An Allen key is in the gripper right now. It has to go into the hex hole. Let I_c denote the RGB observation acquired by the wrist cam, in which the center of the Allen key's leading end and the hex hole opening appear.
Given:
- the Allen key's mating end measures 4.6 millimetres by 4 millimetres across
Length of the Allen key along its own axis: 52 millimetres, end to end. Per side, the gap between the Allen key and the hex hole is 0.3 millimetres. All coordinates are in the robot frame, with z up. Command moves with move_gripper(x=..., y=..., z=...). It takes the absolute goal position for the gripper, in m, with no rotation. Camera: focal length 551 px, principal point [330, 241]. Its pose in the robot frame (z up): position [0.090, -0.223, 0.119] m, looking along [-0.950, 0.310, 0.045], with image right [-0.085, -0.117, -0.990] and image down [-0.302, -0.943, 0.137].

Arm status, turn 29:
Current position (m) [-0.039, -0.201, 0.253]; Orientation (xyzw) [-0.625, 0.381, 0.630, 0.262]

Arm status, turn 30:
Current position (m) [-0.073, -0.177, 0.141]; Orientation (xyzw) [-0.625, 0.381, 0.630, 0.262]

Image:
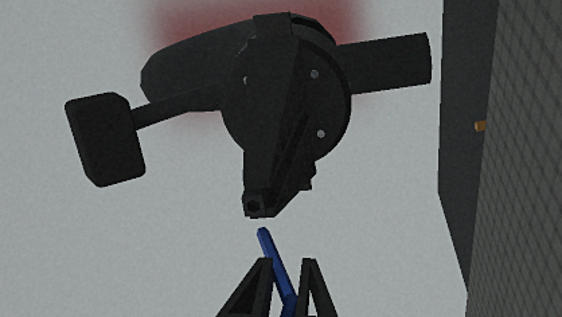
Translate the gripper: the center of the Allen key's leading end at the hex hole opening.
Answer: move_gripper(x=-0.076, y=-0.166, z=0.144)
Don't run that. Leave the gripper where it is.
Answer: move_gripper(x=-0.073, y=-0.177, z=0.141)
